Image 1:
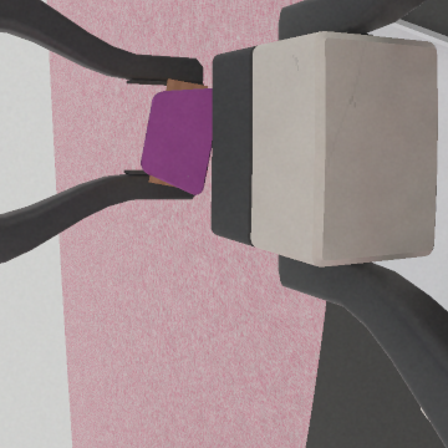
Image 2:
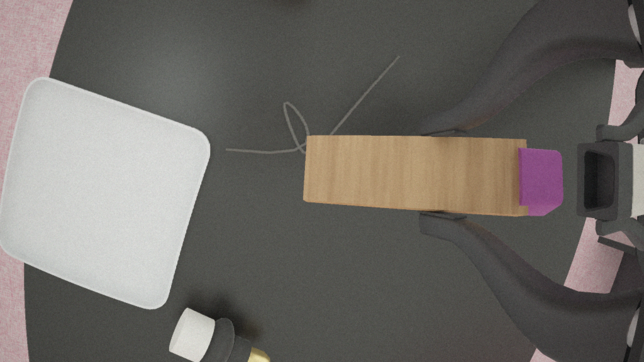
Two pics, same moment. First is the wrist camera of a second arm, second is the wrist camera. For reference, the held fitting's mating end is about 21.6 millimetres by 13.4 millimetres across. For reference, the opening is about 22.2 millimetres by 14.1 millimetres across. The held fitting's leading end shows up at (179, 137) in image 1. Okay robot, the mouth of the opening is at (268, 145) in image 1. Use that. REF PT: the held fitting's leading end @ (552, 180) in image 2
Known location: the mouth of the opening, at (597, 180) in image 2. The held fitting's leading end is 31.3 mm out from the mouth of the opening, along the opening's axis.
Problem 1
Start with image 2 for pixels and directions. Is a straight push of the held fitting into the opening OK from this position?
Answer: Not yet. Swing the held fitting's tail end 4 degrees toward the bottom of the picture and 21 degrees toward the viewer, pivoting on its tip. Twist it 10 degrees clockwise, as seen from its tail end. Shift the held fitting 0.8 mm toward the bottom of the picture and 2.4 mm away from the viewer. Then guide it straight in.
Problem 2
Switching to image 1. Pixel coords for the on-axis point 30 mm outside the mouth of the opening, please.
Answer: (193, 142)
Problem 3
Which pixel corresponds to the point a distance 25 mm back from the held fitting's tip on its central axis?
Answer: (177, 131)
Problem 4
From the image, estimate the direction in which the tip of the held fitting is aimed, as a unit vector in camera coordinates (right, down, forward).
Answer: [-0.10, 0.07, -0.99]
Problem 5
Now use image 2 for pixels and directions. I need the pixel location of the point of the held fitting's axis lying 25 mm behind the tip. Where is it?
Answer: (480, 176)
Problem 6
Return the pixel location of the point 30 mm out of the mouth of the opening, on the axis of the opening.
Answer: (549, 182)
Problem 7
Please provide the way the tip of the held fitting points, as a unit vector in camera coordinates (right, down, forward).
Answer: [0.99, 0.04, -0.11]
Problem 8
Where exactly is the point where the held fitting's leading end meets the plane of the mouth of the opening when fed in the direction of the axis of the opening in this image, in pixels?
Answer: (602, 178)
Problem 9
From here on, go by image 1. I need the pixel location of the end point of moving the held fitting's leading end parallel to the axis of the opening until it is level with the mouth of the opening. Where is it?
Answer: (255, 139)
